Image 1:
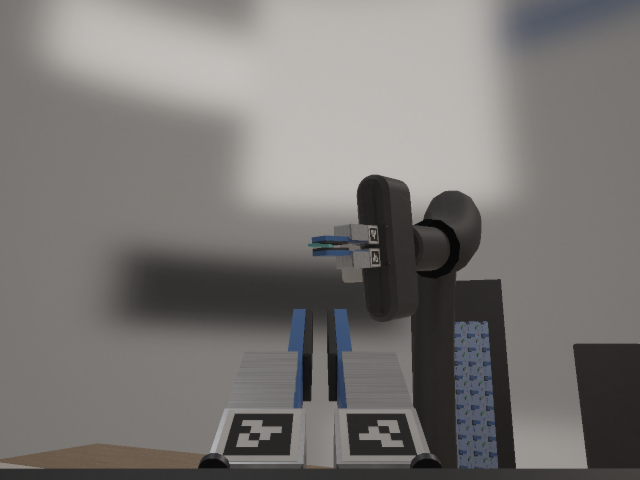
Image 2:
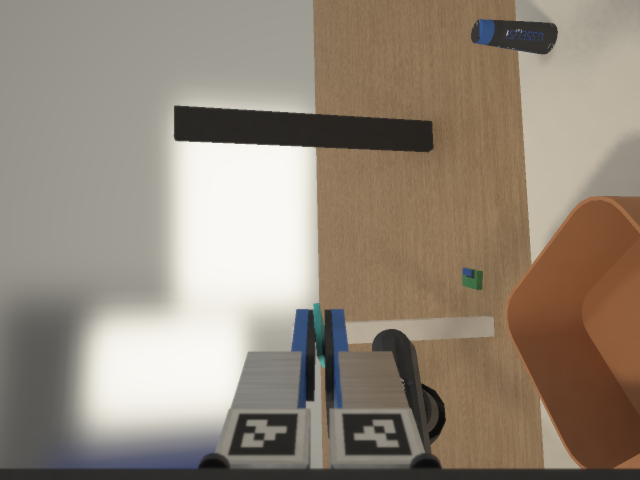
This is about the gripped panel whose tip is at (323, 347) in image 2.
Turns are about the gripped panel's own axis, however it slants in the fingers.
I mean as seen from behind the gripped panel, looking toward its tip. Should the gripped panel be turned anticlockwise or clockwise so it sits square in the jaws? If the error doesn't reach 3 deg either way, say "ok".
Clockwise
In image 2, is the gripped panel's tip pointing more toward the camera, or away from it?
Away
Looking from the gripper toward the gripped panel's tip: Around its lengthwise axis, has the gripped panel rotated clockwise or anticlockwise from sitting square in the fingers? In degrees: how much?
Anticlockwise, 4 deg
